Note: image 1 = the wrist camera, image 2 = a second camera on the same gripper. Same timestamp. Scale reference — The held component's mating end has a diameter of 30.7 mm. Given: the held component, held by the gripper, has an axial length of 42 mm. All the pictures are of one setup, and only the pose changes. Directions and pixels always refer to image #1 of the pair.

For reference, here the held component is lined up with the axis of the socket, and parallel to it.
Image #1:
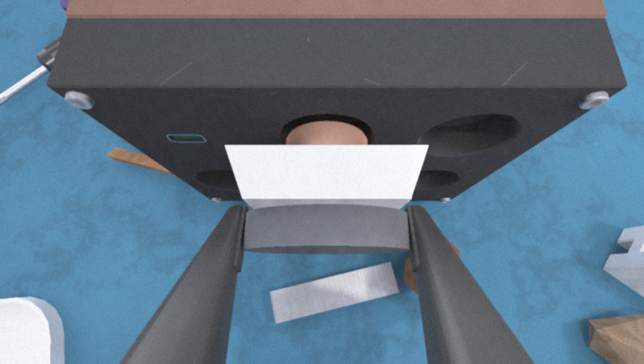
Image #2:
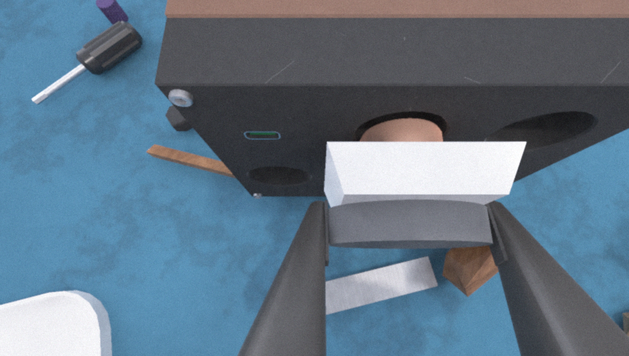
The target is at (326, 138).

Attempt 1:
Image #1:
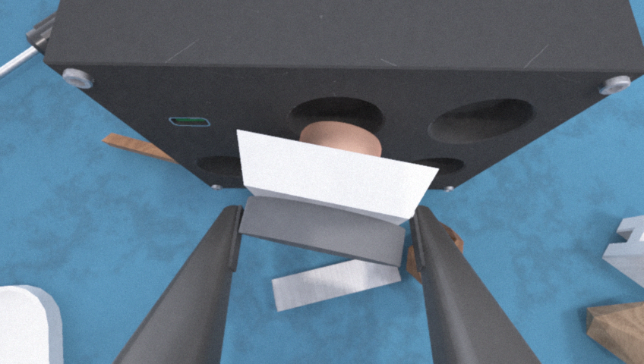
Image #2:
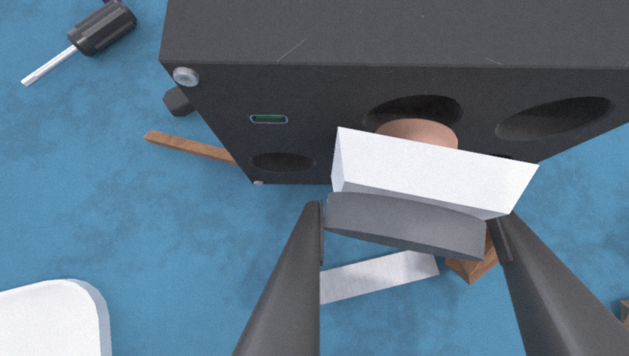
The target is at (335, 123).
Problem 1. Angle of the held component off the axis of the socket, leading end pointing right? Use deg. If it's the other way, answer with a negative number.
11.7
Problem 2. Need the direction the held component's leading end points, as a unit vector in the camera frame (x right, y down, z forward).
[0.20, -0.95, 0.25]

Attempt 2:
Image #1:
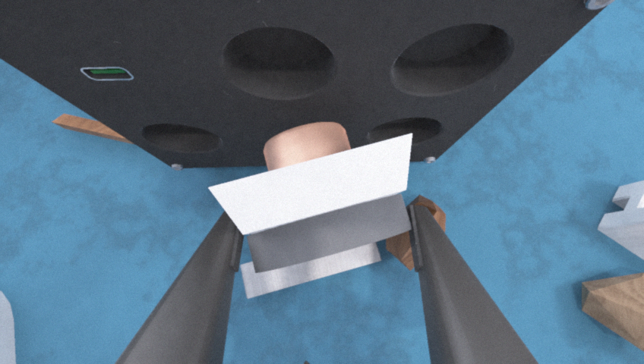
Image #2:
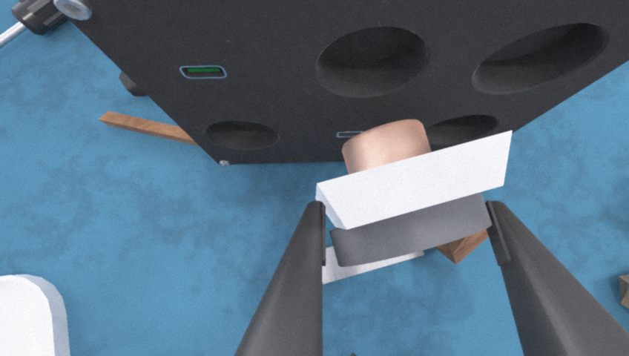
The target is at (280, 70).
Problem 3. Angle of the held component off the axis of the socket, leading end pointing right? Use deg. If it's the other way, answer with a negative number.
-14.1
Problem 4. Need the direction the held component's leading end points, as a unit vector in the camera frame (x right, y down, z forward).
[-0.27, -0.96, 0.13]
